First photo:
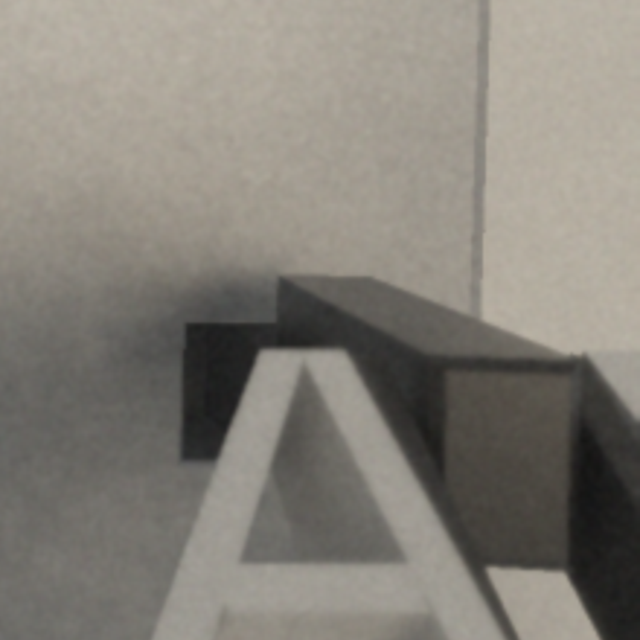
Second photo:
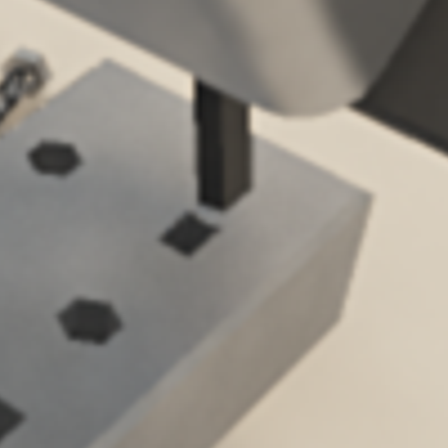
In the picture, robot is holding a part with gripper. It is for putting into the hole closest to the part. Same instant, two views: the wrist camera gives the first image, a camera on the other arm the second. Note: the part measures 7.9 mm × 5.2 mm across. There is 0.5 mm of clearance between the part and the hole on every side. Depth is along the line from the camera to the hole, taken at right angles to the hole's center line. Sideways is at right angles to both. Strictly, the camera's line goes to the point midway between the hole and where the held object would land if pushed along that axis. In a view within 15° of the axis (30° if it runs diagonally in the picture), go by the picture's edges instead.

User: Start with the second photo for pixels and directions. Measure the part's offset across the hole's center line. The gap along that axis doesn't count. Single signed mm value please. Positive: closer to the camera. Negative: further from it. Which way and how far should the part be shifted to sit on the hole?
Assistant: 3

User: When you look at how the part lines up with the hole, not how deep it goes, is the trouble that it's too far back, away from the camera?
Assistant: Yes

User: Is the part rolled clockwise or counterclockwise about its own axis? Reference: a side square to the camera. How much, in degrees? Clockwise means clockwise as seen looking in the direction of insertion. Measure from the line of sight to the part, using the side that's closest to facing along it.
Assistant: Can't tell exactly from this view: somewhere between 48.0° clockwise and 17.0° clockwise. I'd look again from closer, or from another side.

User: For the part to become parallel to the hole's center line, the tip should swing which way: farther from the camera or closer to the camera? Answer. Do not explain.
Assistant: Farther

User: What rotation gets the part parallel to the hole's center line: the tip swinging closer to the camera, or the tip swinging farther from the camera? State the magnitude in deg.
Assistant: 7.2° farther

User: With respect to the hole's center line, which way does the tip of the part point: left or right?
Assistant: Right

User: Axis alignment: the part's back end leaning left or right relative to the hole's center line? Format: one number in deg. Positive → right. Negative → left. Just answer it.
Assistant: -10.3

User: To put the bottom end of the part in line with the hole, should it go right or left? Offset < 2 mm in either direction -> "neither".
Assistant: Left
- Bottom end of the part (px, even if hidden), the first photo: [320, 340]
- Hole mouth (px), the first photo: [233, 393]
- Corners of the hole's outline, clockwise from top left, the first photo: [185, 324], [282, 324], [279, 462], [183, 462]
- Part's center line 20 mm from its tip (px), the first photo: [413, 403]
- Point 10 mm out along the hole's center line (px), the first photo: [298, 430]
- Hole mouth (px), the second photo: [189, 233]
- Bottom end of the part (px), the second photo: [225, 199]
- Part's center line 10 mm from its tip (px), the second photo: [223, 145]
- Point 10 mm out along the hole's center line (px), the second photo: [197, 187]
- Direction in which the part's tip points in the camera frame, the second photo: [0.15, 0.81, 0.57]
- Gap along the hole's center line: 6 mm
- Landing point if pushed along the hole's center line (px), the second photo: [219, 227]
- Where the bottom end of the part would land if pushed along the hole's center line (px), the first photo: [278, 324]
